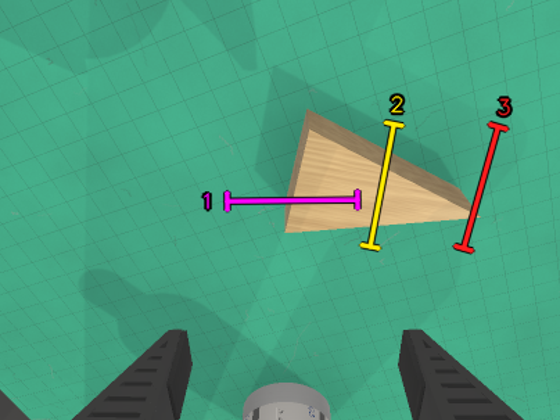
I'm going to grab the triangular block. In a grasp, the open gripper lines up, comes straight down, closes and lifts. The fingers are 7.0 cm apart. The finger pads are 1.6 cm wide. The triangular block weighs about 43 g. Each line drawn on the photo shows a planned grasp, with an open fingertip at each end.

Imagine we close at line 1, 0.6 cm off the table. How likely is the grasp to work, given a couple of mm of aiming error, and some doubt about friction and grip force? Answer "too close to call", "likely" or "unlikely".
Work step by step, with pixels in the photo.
Open fingertips: [227, 201] and [357, 199]
Way in: a finger hits the triangular block at [367, 225].
Answer: unlikely
